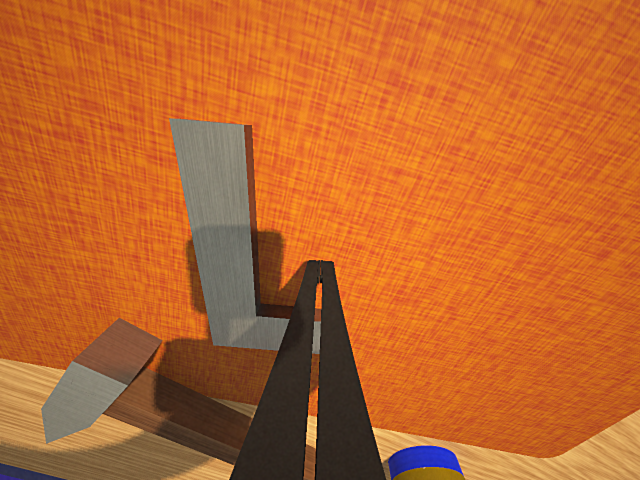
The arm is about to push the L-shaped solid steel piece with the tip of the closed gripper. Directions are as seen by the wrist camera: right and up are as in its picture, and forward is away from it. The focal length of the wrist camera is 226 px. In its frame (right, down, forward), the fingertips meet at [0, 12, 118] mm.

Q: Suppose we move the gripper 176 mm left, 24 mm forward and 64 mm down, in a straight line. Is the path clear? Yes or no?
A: No
